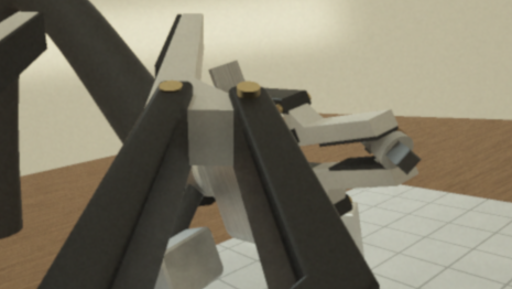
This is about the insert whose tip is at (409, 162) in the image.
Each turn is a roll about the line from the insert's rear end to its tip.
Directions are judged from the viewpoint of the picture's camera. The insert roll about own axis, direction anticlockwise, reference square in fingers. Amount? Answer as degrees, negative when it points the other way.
27
